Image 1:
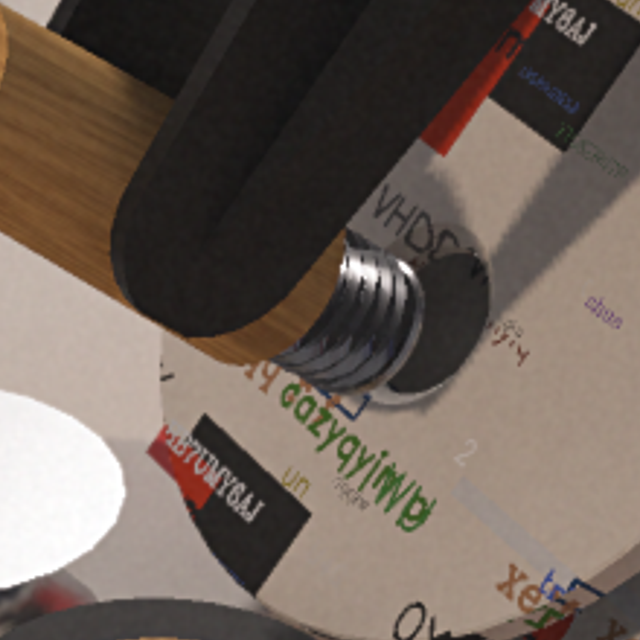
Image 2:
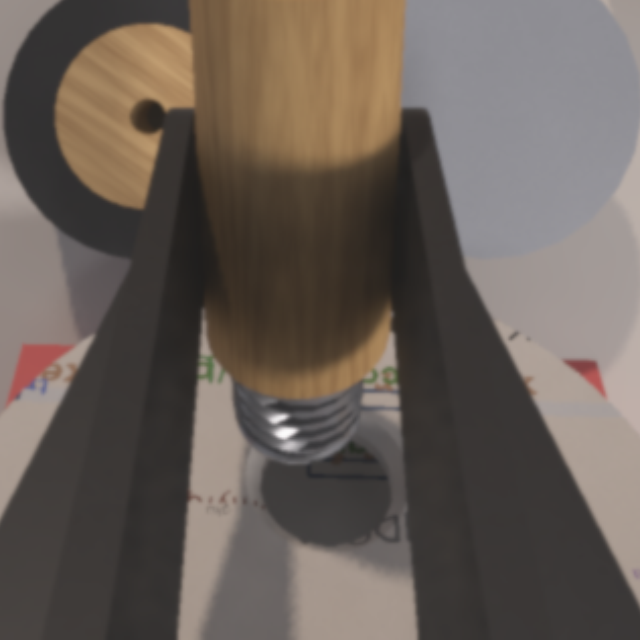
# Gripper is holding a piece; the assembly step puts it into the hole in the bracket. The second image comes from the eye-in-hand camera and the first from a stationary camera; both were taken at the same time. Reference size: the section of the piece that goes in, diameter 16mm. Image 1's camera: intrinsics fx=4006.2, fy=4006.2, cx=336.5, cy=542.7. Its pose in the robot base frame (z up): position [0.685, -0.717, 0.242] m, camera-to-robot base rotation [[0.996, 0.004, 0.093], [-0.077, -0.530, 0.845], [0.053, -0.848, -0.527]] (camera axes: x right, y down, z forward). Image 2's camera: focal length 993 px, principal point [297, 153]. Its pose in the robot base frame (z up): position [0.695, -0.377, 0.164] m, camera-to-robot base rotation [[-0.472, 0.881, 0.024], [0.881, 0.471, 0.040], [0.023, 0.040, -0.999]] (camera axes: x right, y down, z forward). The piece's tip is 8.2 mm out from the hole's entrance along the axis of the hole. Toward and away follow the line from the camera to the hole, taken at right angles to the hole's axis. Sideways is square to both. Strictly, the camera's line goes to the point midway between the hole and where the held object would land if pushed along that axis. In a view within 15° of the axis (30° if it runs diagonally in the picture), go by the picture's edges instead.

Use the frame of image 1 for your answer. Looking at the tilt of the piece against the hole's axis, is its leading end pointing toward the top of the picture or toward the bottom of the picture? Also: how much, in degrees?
0.2° up
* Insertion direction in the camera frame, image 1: [0.65, 0.34, 0.68]
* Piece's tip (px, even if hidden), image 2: [297, 411]
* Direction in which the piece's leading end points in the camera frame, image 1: [0.62, 0.32, 0.71]
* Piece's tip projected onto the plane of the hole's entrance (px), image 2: [295, 449]
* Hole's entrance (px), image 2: [327, 474]
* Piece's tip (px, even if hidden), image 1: [367, 328]
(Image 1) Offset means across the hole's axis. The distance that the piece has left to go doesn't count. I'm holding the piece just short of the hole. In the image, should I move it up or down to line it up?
up
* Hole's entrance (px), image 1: [416, 312]
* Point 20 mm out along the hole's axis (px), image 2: [338, 375]
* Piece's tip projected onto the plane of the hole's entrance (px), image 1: [417, 357]
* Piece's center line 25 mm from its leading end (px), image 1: [210, 238]
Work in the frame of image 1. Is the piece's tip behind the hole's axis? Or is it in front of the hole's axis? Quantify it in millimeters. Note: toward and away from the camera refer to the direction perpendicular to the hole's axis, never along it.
3.7 mm in front
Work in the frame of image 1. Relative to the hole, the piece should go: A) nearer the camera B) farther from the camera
B
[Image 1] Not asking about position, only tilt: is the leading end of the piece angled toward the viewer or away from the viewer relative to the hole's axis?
Away
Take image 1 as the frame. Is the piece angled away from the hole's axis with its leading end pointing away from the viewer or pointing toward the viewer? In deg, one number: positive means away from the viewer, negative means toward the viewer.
+2.4
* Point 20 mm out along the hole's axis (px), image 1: [292, 238]
